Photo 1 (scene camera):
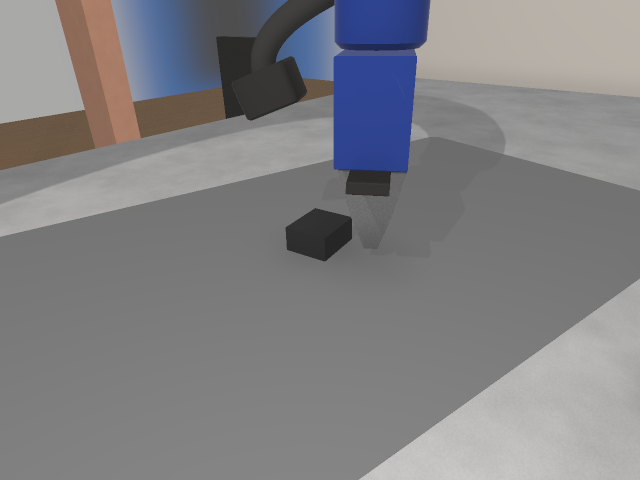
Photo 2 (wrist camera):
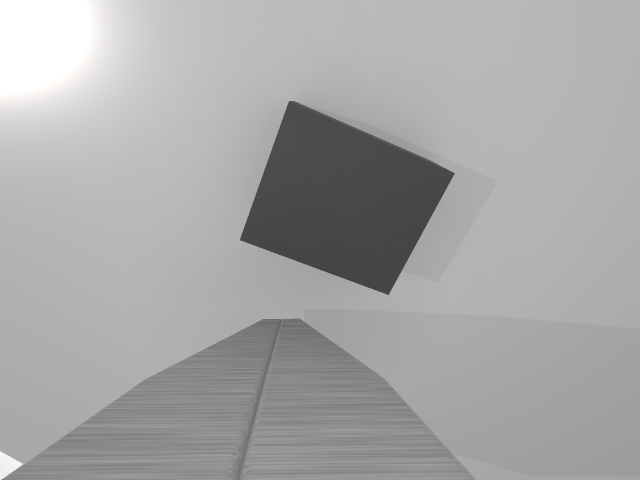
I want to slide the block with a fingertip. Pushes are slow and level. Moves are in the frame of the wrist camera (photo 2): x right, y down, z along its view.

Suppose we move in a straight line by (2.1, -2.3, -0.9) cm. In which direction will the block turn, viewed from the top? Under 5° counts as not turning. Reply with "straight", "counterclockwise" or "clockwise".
counterclockwise
